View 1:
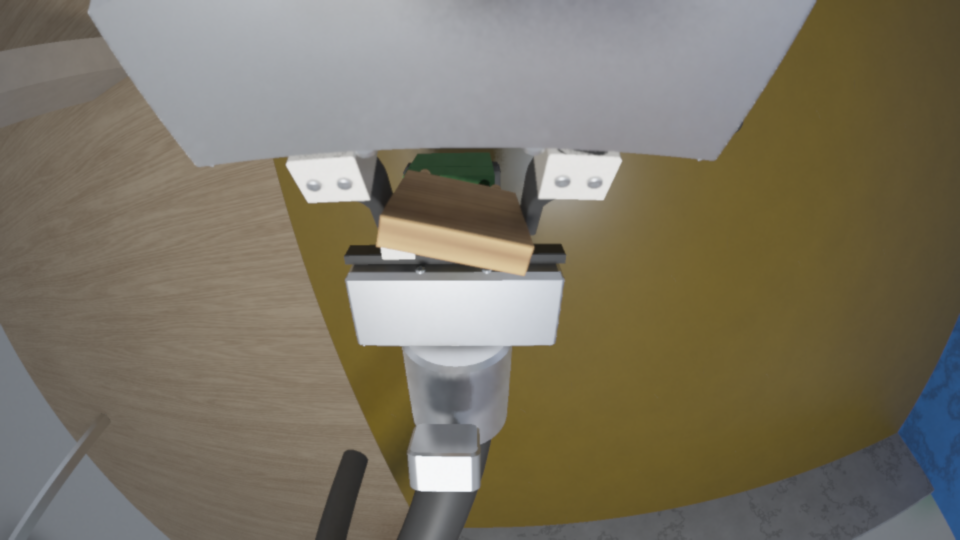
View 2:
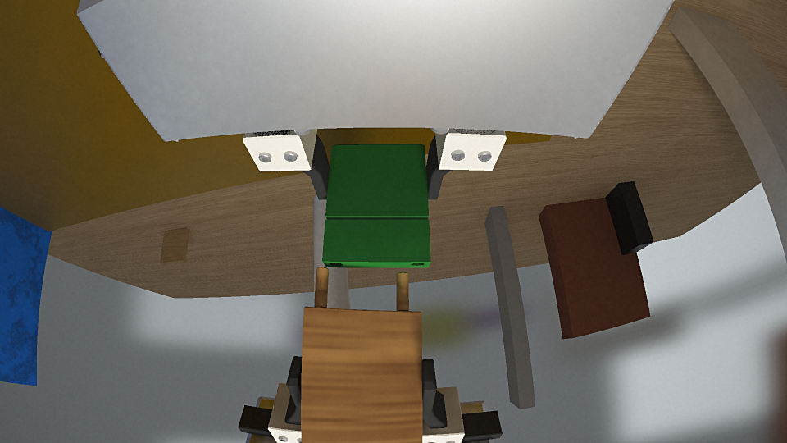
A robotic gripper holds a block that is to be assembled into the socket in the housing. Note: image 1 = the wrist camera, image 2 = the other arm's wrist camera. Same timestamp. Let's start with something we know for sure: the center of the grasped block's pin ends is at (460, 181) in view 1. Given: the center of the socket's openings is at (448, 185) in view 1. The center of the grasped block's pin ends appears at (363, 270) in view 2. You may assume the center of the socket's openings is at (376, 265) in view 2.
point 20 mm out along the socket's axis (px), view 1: (445, 200)
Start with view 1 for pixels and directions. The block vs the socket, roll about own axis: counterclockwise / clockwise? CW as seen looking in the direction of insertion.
clockwise
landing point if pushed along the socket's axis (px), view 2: (363, 266)
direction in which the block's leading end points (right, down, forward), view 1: [-0.01, -0.46, 0.89]
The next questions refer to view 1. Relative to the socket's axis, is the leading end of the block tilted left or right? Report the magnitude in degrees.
0.0°
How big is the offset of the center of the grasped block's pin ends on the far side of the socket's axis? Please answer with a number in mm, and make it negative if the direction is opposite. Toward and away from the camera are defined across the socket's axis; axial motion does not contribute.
-2.8
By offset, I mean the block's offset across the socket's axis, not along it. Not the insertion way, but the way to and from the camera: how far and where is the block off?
2.8 mm too close to the camera
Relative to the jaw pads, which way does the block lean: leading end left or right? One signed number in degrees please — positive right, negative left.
0.0
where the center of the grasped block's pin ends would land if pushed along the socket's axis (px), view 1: (460, 180)
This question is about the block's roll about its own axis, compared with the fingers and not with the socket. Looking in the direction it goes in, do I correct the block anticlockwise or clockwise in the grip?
anticlockwise
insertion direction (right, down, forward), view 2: [0.00, -0.92, 0.39]
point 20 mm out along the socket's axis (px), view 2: (376, 321)
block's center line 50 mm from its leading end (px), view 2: (361, 410)
